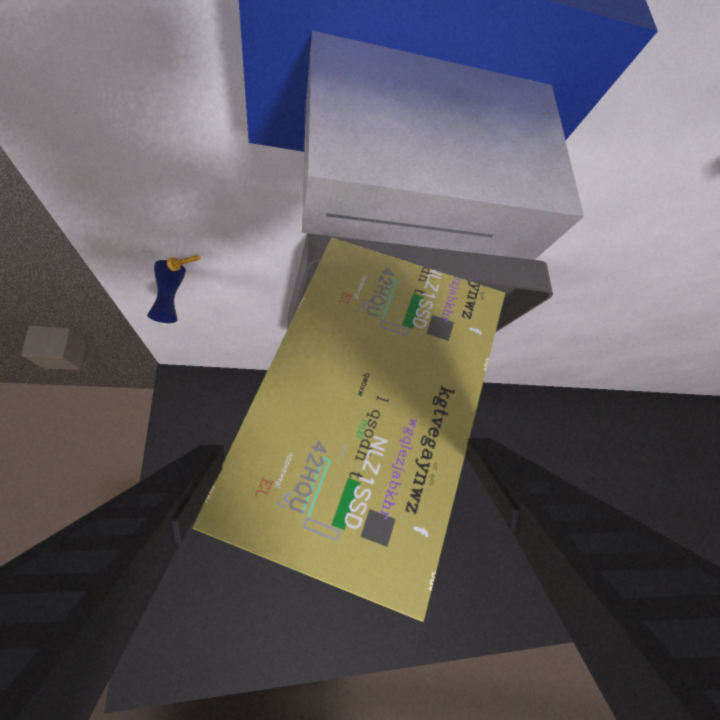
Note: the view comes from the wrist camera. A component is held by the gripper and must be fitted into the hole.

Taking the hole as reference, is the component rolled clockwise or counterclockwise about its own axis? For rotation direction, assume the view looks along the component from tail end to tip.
counterclockwise
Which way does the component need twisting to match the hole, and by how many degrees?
Clockwise, 11°
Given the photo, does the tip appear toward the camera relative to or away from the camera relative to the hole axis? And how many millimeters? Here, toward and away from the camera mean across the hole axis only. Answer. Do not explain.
0.0 mm
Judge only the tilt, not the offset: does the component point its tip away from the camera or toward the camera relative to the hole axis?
away
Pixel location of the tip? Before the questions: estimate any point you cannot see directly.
[416, 264]
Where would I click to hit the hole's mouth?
[413, 226]
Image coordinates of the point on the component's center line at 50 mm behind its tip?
[360, 420]
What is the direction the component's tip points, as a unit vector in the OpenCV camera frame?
[0.34, -0.87, 0.35]
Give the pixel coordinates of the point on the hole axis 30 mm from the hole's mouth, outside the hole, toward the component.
[420, 314]
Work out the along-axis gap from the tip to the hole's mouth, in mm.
13.8 mm
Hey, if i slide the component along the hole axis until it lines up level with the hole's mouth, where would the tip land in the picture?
[413, 226]
